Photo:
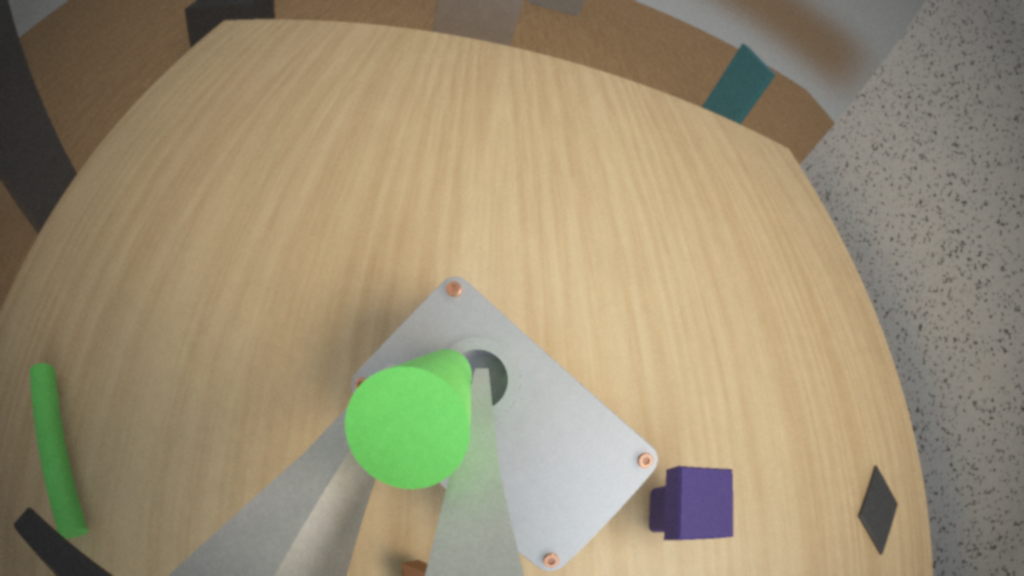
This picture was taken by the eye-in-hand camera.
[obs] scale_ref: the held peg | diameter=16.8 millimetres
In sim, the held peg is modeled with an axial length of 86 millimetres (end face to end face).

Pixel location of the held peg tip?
(446, 373)
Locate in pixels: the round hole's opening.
(477, 379)
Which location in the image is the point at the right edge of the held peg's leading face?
(471, 373)
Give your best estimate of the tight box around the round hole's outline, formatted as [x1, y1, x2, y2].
[446, 349, 507, 410]
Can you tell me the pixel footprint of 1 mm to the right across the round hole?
2.9
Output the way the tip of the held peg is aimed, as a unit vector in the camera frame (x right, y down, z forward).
[-0.10, 0.12, 0.99]
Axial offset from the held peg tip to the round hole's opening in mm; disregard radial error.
Can't tell exactly from nearly end-on: roughly 0 to 11 mm. A look from the side would help.
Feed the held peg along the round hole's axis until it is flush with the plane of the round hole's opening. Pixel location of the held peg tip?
(447, 374)
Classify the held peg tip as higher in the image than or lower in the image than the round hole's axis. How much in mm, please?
Higher, 1.8 mm
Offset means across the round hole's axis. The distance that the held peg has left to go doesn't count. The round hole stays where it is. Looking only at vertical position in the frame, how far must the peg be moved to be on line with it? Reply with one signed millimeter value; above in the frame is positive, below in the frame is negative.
-1.8 mm
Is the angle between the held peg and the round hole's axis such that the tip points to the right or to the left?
Left
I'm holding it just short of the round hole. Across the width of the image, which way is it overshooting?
To the left.
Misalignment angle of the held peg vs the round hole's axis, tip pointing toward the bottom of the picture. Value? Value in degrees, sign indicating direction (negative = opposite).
-8
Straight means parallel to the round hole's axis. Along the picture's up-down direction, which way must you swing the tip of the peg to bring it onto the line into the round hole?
Downward
